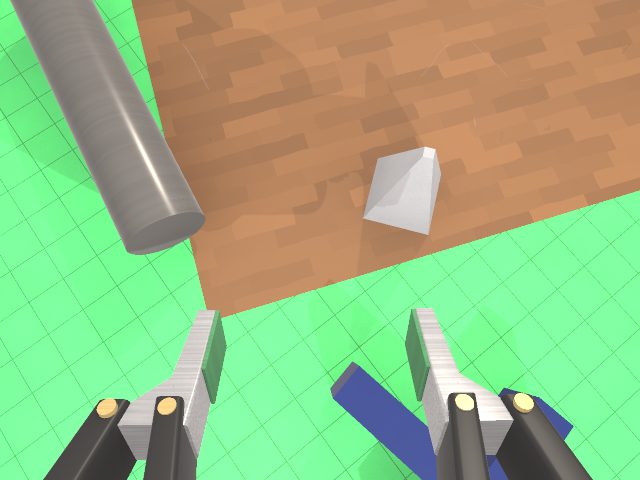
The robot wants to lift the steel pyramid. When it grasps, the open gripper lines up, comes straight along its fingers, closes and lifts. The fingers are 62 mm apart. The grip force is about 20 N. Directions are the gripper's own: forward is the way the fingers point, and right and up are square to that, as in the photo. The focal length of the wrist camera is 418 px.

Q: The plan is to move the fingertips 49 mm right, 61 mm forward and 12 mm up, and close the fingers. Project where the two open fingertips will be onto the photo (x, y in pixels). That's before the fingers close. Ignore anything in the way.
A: [356, 200] and [497, 199]

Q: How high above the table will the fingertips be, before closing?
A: 43 mm

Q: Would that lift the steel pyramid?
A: No.
